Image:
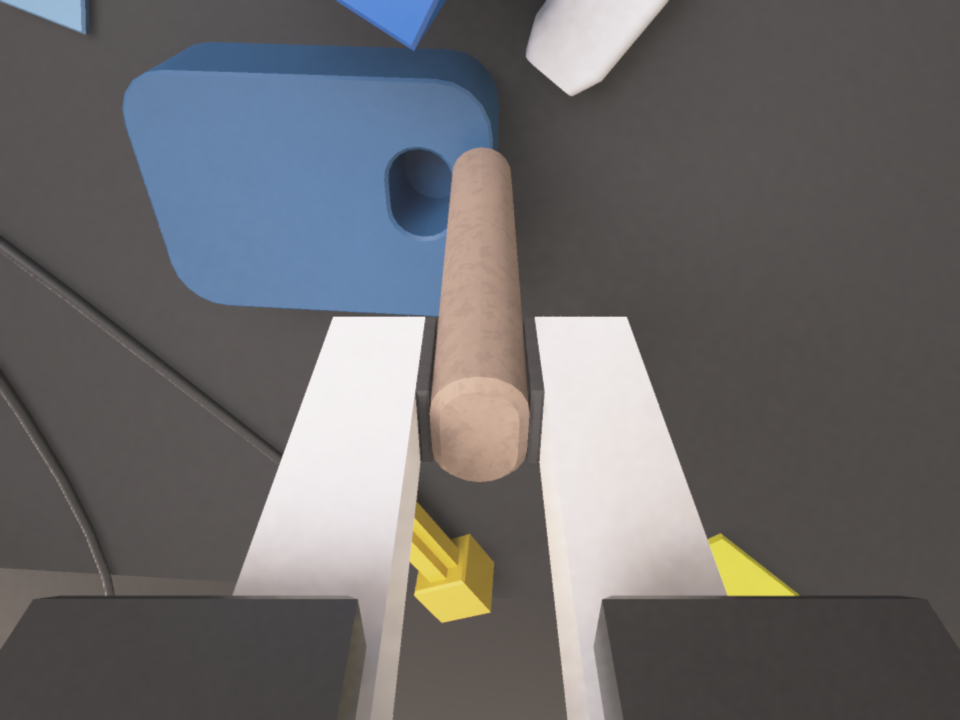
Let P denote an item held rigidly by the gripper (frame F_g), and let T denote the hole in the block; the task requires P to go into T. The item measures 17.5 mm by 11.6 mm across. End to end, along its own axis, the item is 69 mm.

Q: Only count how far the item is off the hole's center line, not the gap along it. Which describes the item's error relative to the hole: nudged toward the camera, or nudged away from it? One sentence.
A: It's nudged toward the camera.

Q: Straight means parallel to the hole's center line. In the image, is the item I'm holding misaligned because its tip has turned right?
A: No

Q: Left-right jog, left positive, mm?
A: 11.6 mm

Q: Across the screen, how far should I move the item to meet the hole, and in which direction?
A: 11.6 mm to the left
